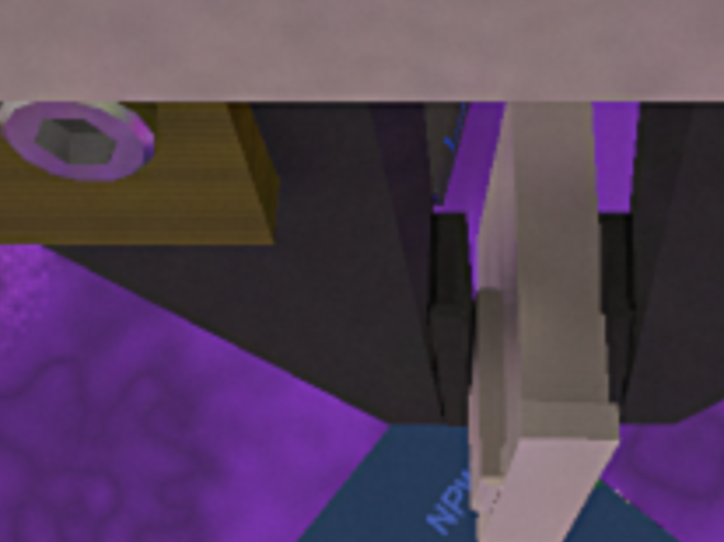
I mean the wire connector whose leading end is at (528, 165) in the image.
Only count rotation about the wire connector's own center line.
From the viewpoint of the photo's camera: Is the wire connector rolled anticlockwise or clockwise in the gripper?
Clockwise
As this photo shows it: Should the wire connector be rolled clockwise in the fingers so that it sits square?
No
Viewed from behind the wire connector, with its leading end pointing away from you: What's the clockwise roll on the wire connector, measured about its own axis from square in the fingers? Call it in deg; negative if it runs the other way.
9
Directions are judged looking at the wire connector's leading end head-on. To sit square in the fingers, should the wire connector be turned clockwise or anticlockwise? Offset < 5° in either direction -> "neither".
Clockwise
